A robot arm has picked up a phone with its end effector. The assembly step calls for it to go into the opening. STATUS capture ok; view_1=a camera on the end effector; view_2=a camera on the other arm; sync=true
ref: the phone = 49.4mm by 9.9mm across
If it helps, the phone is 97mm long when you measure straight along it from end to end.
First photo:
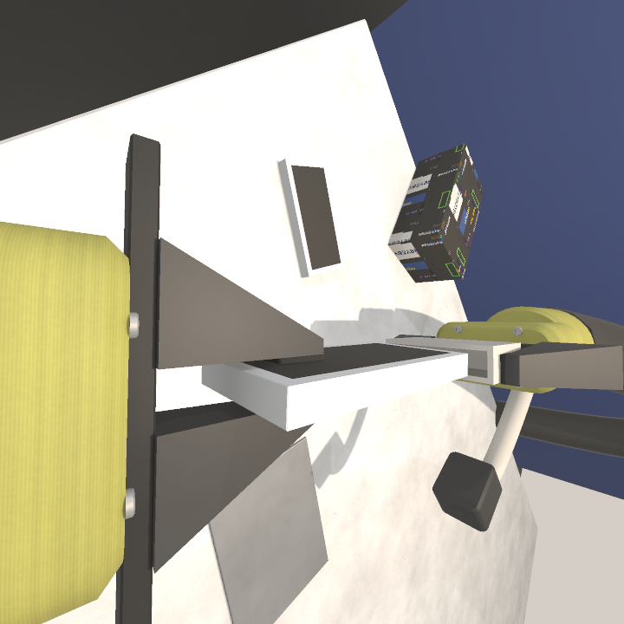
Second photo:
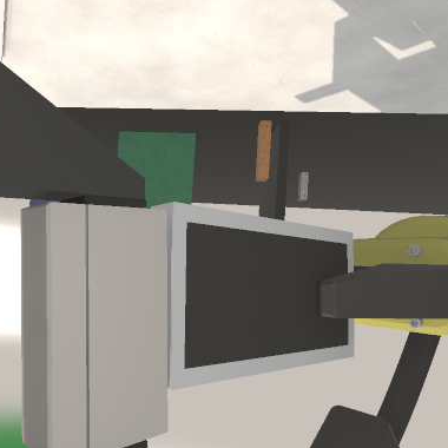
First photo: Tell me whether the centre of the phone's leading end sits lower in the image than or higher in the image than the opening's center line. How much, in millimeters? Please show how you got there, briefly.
Leading end at (415, 356), opening at (431, 358)
Gap along the axis ≈ 4.6 mm
Pushed straight in, it lands at (420, 356)
Its miss has a component of 3.6 px up in the image
Scale that way ≈ 2.06 px/mm
Offset = 3.6 / 2.06 = 1.7 mm
Final answer: 1.7 mm higher
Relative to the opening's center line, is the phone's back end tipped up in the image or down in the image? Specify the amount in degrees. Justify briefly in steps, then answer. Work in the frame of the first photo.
Leading end at (415, 356)
50 mm back along its center line: (347, 367)
If it were straight, that would be at (341, 365)
The difference has a component of 2.3 px down in the image
At about 2.62 px/mm, that's 2.3 / 2.62 = 0.9 mm
Its back end leans asin(0.9 / 50) = 1° that way, so its leading end points up in the image
Final answer: 1 degree down
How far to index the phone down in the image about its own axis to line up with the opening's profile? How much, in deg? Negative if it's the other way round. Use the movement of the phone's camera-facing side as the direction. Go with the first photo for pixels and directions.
-3
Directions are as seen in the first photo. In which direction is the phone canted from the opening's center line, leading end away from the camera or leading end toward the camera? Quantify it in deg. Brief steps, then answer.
If it were straight, the phone would be seen about 34° from end-on
It's seen about 30° from end-on
Its back end leans 34 - 30 = 4° toward the camera, so its leading end points away from the camera
Final answer: 4 degrees away
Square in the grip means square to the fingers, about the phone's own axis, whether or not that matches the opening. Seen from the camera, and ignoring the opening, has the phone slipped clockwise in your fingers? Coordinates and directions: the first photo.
Yes
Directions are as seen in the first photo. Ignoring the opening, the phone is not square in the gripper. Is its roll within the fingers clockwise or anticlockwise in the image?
Clockwise
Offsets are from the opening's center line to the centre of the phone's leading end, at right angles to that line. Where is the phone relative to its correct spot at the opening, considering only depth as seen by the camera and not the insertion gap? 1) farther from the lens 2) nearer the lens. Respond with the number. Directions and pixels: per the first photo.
1
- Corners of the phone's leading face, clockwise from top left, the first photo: (374, 341), (468, 353), (467, 376), (374, 359)
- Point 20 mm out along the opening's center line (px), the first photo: (406, 361)
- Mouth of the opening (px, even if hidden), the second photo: (147, 316)
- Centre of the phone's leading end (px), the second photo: (159, 293)
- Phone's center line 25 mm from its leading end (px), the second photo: (222, 293)
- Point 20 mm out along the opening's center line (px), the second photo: (201, 309)
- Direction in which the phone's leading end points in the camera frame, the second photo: [-0.82, -0.06, -0.57]
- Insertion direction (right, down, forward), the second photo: [-0.82, 0.01, -0.57]
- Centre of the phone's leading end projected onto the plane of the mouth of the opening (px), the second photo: (146, 294)
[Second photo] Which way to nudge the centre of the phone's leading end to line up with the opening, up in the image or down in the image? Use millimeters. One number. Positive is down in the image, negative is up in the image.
5.8
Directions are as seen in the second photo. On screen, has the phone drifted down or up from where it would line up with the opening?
Up
